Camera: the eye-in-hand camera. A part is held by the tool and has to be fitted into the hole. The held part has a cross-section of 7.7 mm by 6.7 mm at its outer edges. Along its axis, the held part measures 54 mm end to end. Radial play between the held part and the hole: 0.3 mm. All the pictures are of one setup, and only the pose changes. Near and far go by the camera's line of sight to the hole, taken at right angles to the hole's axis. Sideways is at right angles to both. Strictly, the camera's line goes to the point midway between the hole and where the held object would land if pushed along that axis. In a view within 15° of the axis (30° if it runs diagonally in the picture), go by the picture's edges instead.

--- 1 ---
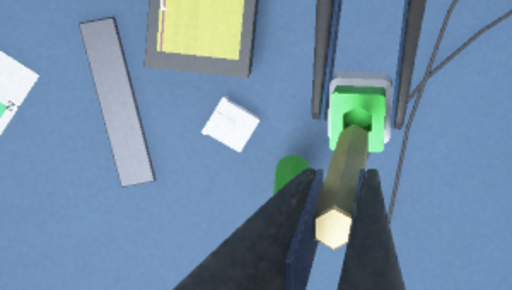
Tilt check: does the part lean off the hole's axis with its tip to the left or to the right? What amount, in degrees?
0°
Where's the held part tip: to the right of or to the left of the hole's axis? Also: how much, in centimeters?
left, 0.01 cm
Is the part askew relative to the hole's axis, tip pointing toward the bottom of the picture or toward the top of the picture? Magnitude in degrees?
0°
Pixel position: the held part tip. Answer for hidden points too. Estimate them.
(354,139)
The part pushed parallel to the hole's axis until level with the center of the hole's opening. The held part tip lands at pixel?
(356,128)
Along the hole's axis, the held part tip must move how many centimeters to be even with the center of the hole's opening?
Can't tell exactly when looking along the axis: roughly 0.20 to 2.10 cm. A look from the side would settle it.

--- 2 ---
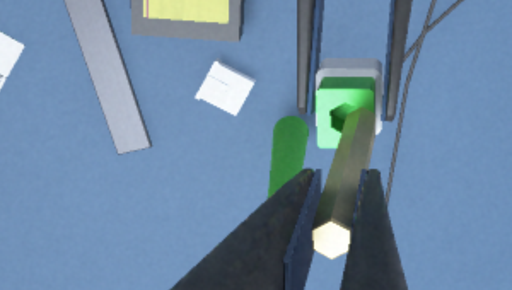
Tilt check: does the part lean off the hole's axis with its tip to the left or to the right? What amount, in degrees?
right, 2°
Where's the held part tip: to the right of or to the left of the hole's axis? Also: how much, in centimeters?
right, 0.39 cm
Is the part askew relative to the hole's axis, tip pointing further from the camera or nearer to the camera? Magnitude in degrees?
nearer, 1°
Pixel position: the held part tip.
(362,121)
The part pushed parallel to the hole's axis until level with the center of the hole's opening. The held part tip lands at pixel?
(362,120)
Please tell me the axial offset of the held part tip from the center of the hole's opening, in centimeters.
0.06 cm

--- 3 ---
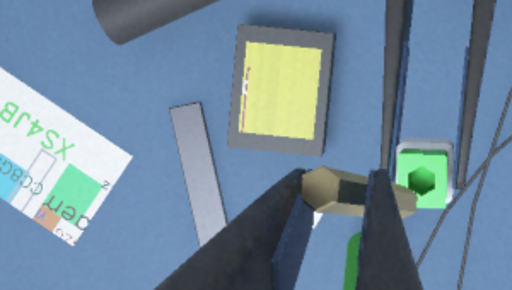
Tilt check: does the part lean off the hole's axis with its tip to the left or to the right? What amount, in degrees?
right, 10°
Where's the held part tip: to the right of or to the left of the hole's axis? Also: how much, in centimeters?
left, 0.22 cm
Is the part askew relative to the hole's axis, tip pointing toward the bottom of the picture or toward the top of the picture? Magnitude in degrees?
down, 14°
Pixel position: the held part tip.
(403,202)
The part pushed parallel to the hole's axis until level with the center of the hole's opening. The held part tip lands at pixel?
(413,178)
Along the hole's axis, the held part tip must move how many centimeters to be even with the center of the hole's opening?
Can't tell exactly when looking along the axis: roughly 2.00 to 4.20 cm. A look from the side would settle it.

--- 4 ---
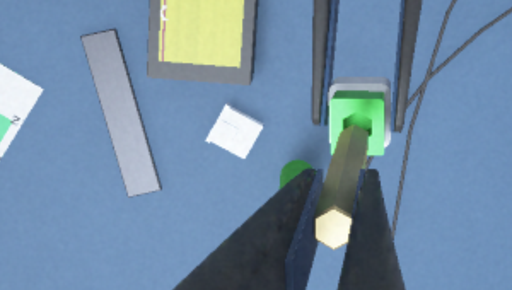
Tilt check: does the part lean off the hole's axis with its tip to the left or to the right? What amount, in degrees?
0°
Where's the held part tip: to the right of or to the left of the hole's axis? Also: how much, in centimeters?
0.00 cm
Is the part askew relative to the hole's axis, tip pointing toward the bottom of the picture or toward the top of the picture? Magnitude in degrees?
0°
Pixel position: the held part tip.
(354,139)
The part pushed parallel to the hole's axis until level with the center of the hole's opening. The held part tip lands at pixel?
(357,127)
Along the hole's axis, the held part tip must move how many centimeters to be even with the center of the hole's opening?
Can't tell exactly when looking along the axis: roughly 0.30 to 2.30 cm. A look from the side would settle it.

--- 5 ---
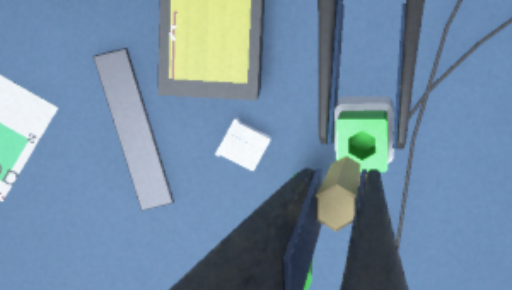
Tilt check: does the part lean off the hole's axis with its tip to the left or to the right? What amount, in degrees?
0°
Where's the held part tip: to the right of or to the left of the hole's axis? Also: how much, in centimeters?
left, 0.25 cm
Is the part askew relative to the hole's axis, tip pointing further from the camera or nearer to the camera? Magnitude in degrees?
further, 12°
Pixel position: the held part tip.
(346,171)
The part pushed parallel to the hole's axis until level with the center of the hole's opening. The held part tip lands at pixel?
(352,145)
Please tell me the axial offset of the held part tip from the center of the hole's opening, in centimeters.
2.28 cm

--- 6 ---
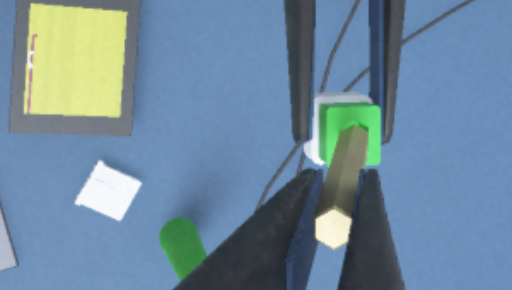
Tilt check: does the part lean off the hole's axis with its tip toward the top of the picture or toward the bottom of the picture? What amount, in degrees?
up, 15°
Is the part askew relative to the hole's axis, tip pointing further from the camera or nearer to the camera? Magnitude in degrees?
further, 12°
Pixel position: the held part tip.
(354,139)
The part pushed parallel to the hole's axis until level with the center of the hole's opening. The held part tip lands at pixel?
(348,136)
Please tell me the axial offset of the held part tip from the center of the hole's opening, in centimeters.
0.55 cm

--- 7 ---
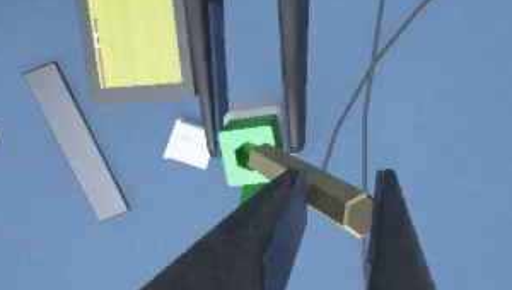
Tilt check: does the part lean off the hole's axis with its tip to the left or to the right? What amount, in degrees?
left, 20°
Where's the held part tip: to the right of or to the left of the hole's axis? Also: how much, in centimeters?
right, 0.29 cm
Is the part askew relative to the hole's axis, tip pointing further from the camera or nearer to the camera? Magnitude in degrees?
further, 21°
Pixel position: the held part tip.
(262,158)
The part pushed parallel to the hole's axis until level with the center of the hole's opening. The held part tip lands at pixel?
(272,138)
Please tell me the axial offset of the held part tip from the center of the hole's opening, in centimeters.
1.40 cm

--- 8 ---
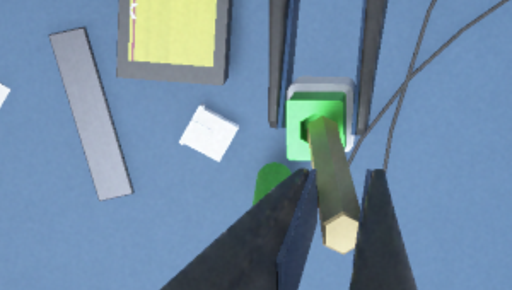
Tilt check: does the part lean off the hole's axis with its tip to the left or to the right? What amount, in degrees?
left, 10°
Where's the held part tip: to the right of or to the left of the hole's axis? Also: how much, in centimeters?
right, 0.16 cm
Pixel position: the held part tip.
(322,130)
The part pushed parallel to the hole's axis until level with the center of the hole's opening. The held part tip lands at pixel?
(322,129)
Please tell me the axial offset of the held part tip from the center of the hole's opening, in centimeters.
0.07 cm
